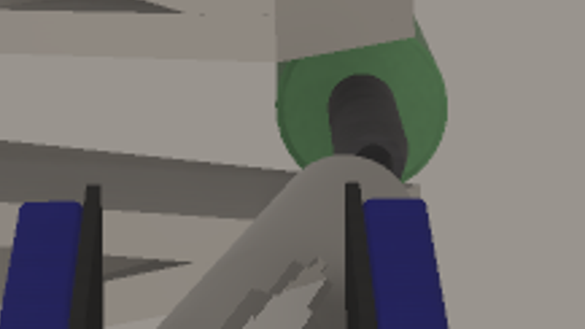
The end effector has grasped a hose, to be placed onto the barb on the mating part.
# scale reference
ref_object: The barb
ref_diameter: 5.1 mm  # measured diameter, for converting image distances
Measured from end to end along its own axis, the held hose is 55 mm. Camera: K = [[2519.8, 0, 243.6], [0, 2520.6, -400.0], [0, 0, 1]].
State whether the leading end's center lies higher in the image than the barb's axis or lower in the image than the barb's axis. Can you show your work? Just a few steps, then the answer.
Leading end at (347, 227), barb at (373, 164)
Gap along the axis ≈ 11.0 mm
Pushed straight on, it lands at (343, 193)
Its miss has a component of 28.8 px toward the bottom of the picture
Scale that way ≈ 15.6 px/mm
Offset = 28.8 / 15.6 = 1.8 mm
So: lower
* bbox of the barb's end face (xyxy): [343, 133, 404, 195]
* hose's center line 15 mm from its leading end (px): (309, 280)
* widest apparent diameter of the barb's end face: 62 px
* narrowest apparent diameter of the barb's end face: 61 px
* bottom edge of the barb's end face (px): (373, 195)
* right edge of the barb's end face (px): (404, 164)
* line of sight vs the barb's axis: 10°
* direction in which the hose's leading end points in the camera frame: [0.18, 0.05, 0.98]
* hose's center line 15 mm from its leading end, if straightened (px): (354, 281)
